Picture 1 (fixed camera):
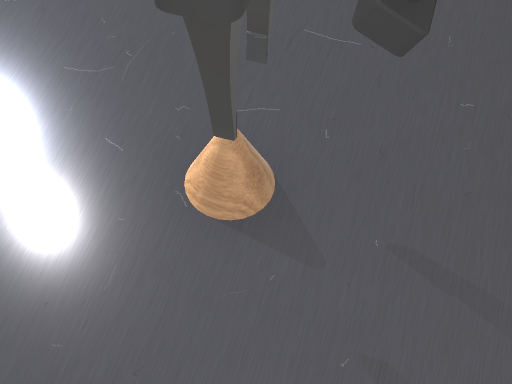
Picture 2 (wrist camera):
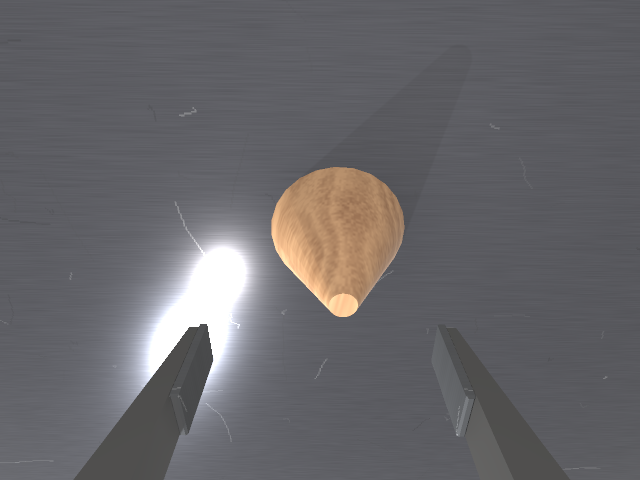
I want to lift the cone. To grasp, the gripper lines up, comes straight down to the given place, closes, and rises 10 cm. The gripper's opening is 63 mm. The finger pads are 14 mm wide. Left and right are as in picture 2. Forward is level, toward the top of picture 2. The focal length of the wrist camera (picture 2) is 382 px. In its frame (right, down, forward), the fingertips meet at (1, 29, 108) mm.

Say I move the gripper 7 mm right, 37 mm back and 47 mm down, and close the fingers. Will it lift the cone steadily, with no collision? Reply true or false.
false

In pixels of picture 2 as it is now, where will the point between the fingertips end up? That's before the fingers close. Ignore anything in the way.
(337, 331)

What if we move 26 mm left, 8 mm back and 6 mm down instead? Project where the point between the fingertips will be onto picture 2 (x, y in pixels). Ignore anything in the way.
(237, 349)

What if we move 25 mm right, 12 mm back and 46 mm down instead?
(385, 284)

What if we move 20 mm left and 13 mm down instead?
(258, 312)

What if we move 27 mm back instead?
(322, 407)
